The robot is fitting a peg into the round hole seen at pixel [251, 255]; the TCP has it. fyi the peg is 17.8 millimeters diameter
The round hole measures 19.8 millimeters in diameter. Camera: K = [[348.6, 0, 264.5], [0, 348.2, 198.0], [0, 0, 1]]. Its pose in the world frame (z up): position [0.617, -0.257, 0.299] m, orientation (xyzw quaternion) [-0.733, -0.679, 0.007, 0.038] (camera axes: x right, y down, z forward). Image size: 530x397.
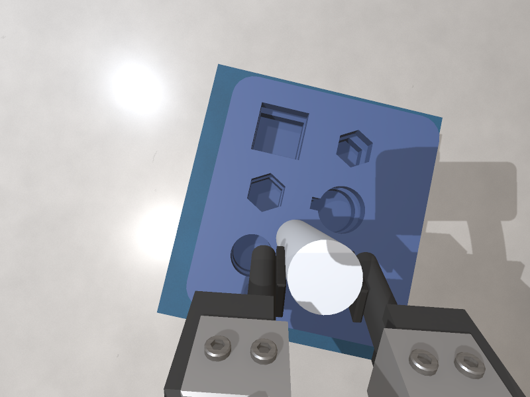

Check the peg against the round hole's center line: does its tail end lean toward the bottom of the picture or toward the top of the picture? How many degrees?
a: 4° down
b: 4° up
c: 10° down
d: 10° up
a
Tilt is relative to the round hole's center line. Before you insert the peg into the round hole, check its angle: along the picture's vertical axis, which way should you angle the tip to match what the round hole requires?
Down
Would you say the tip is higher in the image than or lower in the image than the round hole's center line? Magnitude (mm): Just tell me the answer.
higher, 7.7 mm
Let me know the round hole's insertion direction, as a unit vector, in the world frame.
[0.00, 0.00, -1.00]
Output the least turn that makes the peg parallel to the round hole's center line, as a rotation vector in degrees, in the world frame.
[-3, -4, 0]
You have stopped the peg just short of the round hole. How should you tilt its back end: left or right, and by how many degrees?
Right, 2°
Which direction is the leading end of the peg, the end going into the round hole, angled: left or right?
right
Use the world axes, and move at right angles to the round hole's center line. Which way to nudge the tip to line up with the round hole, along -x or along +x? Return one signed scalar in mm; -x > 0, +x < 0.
-6.2
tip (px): (295, 238)
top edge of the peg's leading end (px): (295, 219)
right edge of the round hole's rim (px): (273, 255)
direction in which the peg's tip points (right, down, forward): [0.00, 0.00, 1.00]
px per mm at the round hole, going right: 2.2
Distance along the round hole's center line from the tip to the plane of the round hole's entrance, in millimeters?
Hard to tell from nearly end-on: about 0 to 10 mm. A look from the side would help.
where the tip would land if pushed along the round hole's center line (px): (294, 238)
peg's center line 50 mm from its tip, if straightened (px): (314, 246)
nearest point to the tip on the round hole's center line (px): (251, 255)
